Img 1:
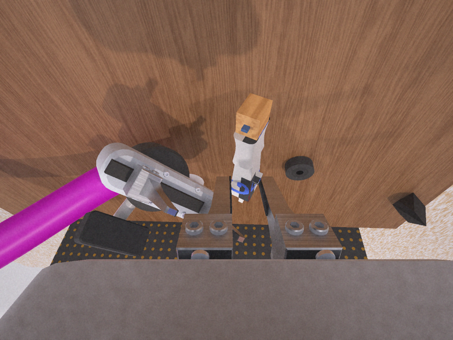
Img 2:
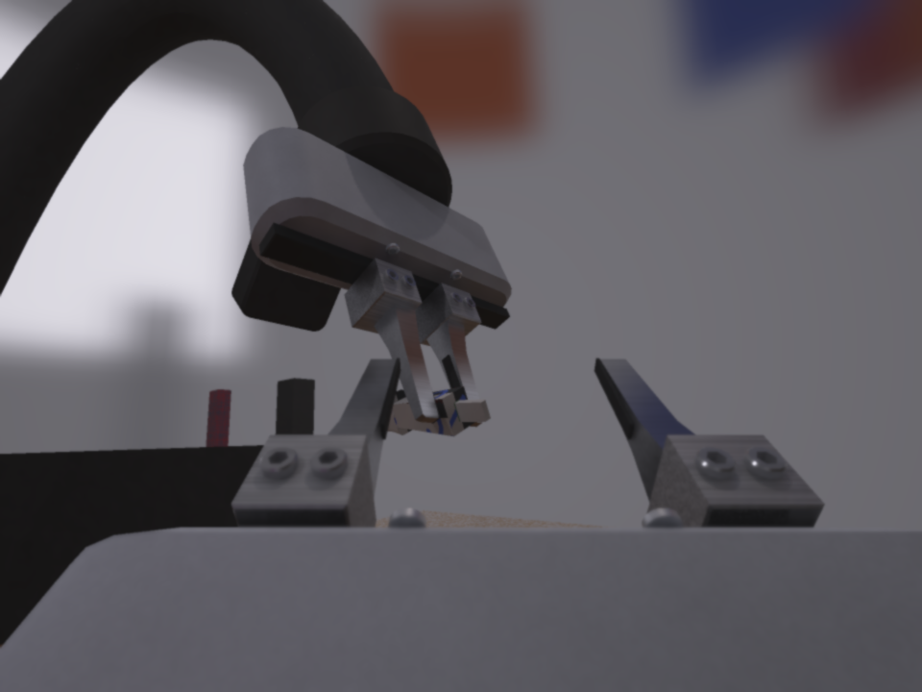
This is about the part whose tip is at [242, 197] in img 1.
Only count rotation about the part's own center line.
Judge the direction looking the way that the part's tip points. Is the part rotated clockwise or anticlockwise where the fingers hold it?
clockwise
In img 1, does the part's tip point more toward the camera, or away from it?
away
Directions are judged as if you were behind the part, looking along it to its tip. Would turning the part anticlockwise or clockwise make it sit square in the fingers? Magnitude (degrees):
28° anticlockwise
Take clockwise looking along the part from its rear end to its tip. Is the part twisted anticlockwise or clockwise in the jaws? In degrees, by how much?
28° clockwise
